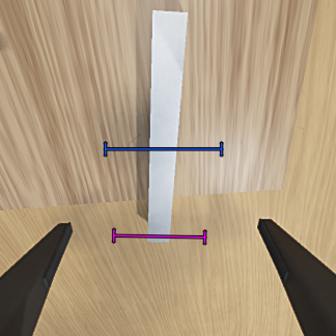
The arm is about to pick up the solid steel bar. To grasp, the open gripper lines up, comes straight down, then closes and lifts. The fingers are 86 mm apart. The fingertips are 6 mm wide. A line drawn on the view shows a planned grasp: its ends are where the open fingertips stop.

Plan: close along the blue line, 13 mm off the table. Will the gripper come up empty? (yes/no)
no
